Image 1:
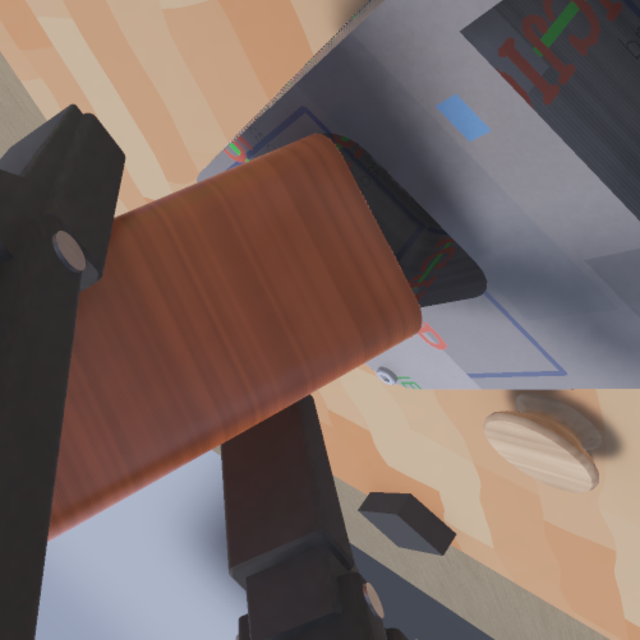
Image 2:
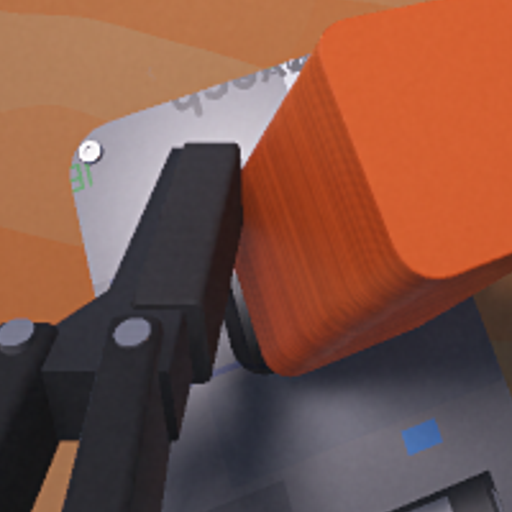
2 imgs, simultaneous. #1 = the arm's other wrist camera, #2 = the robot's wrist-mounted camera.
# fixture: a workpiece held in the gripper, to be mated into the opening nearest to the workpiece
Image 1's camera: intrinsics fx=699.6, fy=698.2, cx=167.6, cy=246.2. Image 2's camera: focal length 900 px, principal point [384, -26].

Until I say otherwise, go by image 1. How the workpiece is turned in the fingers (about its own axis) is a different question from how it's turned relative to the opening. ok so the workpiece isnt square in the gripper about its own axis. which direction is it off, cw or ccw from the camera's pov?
ccw

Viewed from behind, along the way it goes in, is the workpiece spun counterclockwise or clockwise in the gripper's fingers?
counterclockwise

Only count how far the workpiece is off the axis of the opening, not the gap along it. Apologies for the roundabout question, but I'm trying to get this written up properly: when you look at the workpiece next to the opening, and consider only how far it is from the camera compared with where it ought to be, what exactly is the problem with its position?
It's too close to the camera

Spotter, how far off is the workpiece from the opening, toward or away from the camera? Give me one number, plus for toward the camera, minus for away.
+4.8 mm

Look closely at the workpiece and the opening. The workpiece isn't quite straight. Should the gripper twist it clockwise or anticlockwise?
clockwise

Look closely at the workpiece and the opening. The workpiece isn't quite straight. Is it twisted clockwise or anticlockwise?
anticlockwise

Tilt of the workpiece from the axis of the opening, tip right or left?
right

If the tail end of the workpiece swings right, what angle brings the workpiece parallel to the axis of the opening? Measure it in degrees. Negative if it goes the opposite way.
21

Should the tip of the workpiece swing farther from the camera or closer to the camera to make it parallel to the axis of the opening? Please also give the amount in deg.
closer, 5°

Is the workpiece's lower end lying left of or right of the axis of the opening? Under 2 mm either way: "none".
left

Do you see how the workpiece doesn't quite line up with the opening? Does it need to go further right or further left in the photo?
It needs to go further right.

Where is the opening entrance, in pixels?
[358, 233]

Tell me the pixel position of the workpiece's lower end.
[325, 250]

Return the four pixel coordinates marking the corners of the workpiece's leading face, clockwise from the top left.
[245, 189], [326, 122], [434, 331], [325, 349]

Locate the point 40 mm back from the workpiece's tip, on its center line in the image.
[128, 346]

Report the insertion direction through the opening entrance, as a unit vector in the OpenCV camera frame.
[0.65, -0.69, 0.33]

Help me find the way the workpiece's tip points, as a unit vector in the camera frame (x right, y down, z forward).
[0.87, -0.39, 0.31]

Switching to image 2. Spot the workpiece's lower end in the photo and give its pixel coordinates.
[327, 257]

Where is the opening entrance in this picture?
[307, 251]

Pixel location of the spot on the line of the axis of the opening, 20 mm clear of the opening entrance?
[298, 235]

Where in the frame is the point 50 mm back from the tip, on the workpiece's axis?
[421, 167]

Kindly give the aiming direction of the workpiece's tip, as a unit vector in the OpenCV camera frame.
[-0.34, 0.52, 0.79]

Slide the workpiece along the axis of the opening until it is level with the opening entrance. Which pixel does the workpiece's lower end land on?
[330, 263]

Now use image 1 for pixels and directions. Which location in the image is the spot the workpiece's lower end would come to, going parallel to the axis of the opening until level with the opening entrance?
[355, 214]
